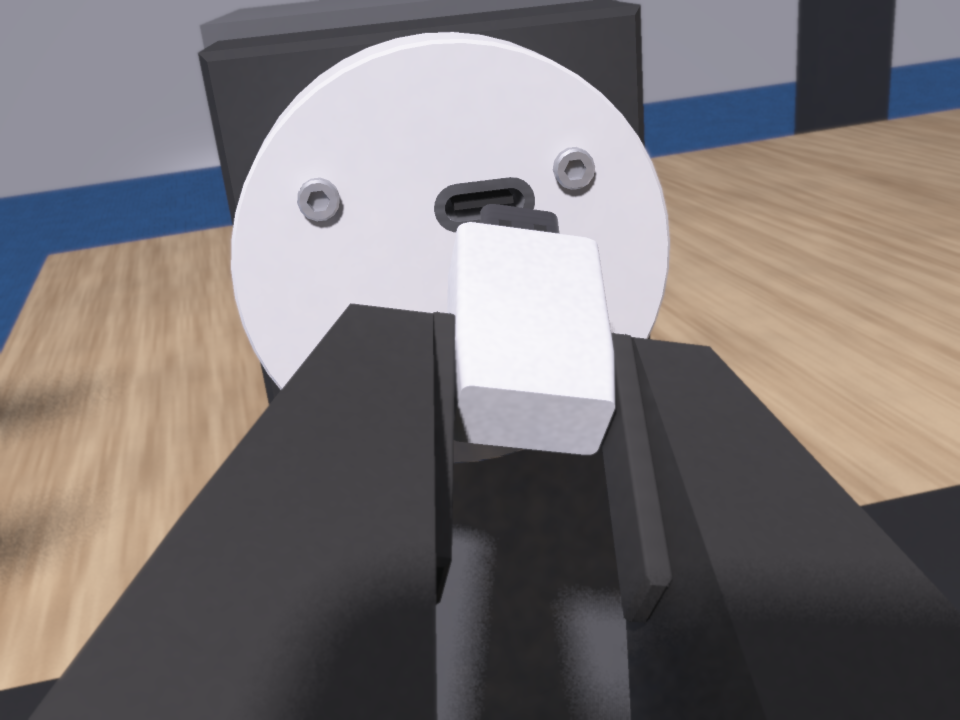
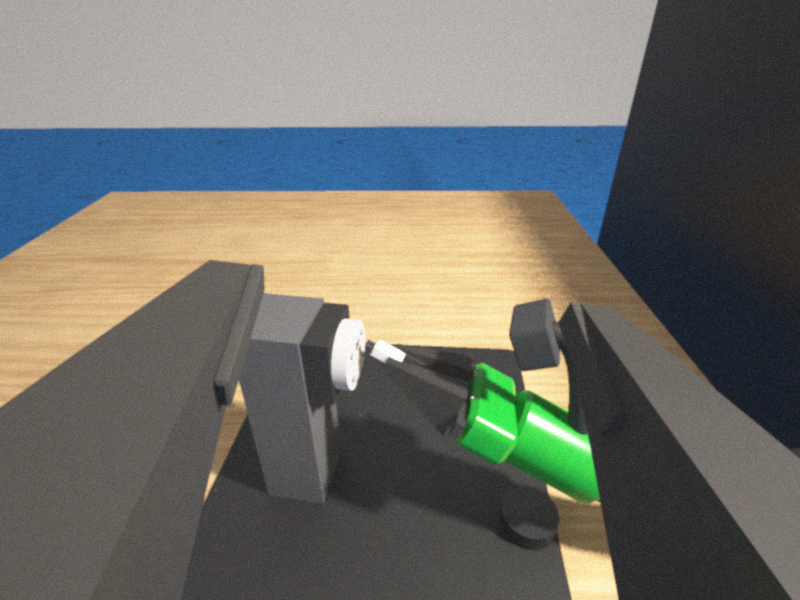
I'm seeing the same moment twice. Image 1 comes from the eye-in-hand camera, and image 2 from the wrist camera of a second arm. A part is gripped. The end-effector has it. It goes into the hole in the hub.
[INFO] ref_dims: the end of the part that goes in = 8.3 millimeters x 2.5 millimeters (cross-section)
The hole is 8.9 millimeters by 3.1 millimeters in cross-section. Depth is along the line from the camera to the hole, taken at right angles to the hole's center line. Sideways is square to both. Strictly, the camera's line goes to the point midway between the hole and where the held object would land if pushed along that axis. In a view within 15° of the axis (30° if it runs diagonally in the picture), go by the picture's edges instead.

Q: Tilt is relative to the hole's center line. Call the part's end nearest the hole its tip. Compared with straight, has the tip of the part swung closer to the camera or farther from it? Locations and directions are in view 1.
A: closer

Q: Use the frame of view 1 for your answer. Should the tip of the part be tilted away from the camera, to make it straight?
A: Yes
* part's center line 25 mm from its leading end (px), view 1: (529, 390)
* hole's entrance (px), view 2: (357, 343)
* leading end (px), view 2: (366, 342)

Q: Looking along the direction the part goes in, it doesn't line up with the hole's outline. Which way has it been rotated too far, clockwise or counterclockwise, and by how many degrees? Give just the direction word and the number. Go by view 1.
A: clockwise 14

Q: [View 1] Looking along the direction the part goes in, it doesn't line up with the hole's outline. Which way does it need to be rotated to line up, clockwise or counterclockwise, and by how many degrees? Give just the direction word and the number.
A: counterclockwise 14
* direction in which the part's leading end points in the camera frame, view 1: [-0.01, -0.71, 0.70]

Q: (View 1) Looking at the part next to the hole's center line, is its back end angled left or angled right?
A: left

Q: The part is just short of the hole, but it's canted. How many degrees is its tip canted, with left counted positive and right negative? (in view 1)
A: -17°
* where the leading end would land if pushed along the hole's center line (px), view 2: (358, 341)
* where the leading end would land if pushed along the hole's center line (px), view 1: (510, 203)
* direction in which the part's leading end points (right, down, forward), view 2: [-0.88, -0.47, 0.05]
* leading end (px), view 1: (519, 215)

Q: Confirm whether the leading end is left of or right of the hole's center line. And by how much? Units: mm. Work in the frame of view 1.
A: right, 3 mm
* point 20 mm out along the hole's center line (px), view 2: (385, 346)
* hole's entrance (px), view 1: (484, 205)
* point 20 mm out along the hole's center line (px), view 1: (512, 255)
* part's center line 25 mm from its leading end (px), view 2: (397, 359)

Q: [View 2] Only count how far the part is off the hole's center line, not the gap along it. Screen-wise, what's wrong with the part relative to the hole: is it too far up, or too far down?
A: It's too far up on the screen.

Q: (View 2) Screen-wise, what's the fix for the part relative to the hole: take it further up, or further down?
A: Take it further down on the screen.
